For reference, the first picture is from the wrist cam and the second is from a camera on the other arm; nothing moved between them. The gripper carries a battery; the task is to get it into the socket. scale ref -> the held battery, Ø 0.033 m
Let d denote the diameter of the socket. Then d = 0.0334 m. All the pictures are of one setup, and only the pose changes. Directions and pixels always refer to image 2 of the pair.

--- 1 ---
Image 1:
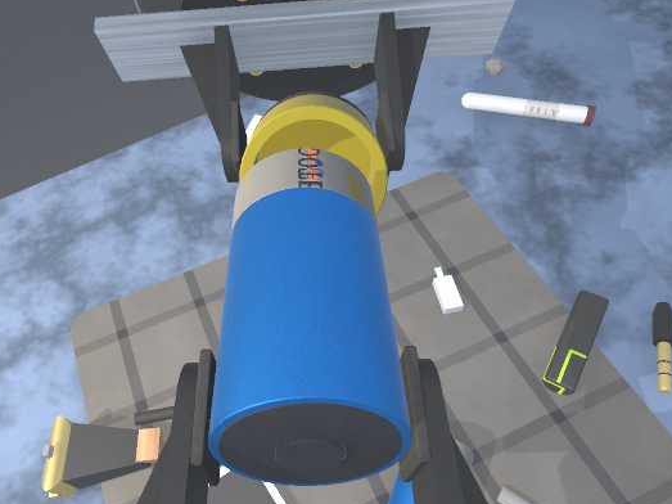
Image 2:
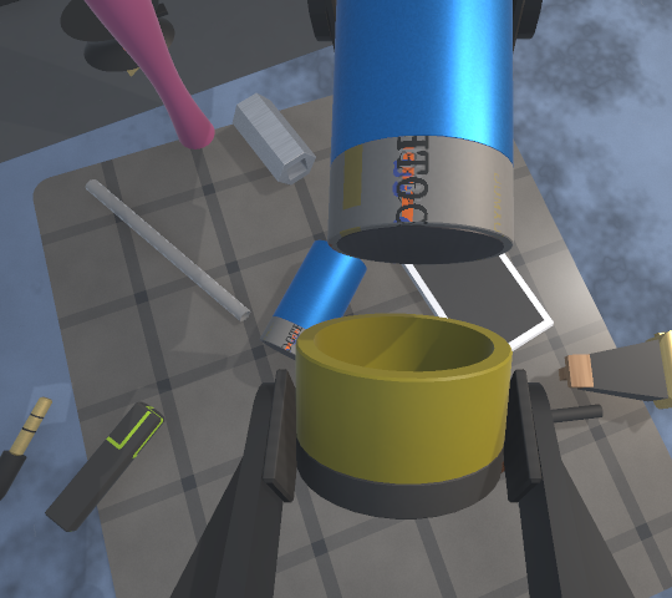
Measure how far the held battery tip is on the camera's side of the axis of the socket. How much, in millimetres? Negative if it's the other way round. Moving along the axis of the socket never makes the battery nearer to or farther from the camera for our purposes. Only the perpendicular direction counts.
-0.2
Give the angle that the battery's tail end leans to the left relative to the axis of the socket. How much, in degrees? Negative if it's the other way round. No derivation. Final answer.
2
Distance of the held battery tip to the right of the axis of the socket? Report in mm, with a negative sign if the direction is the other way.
2.2
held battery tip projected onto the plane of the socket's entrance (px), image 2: [415, 339]

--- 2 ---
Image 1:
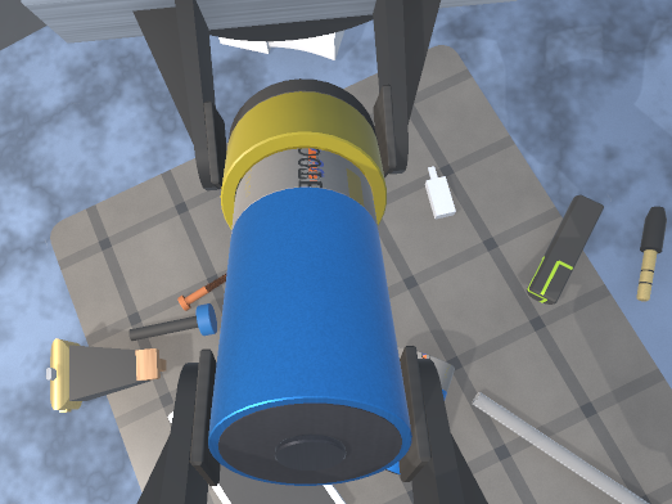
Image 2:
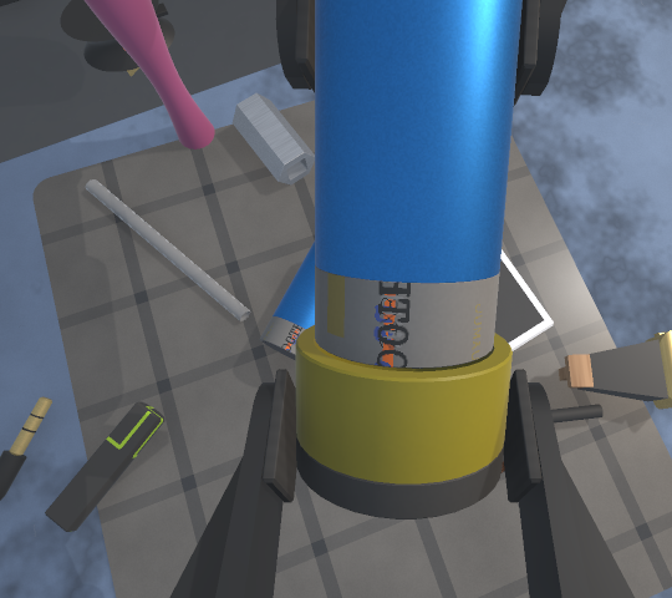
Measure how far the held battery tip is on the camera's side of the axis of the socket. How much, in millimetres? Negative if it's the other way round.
0.0
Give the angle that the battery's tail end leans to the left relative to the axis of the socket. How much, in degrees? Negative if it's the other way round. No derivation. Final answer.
0
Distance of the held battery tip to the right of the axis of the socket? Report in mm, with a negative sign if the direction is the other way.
0.0
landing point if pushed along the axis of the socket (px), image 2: [403, 339]
